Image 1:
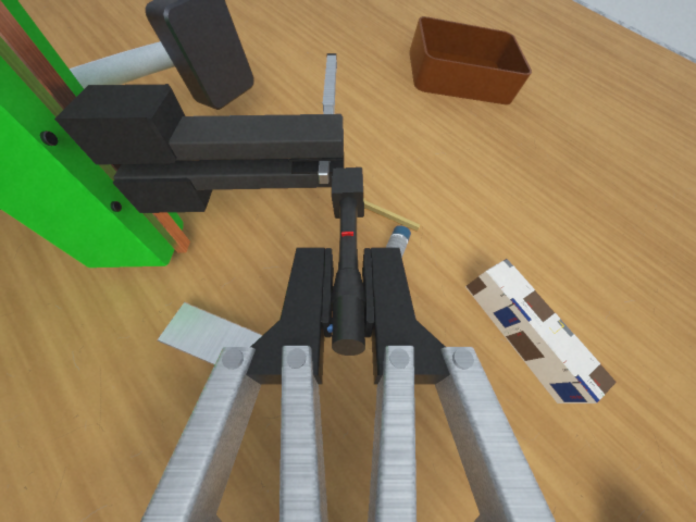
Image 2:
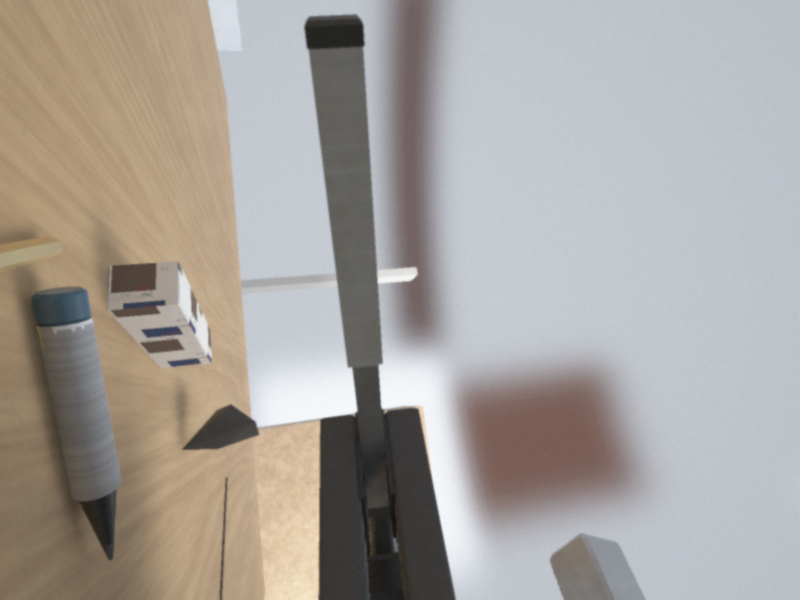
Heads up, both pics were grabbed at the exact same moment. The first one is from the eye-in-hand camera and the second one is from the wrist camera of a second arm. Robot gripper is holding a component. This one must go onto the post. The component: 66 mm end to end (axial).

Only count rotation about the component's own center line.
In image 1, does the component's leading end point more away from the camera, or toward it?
Away

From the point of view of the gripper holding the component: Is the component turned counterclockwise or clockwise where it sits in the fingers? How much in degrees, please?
Counterclockwise, 4°
